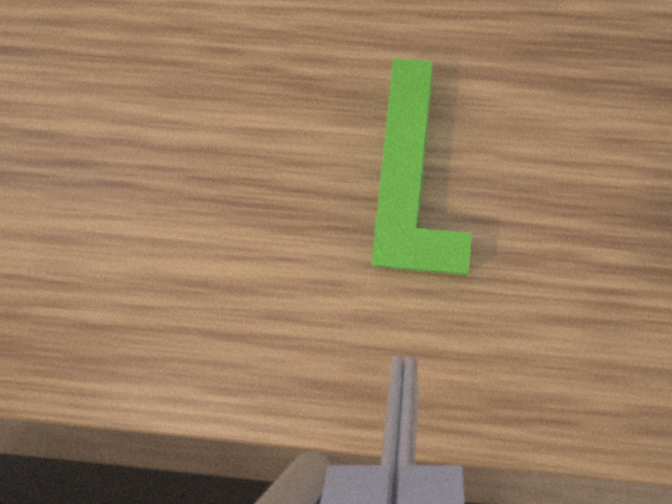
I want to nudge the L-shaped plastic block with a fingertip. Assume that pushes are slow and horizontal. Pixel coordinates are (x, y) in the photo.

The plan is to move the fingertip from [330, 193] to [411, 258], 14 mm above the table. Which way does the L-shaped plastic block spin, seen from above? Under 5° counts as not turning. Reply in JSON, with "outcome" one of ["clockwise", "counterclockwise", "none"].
{"outcome": "counterclockwise"}
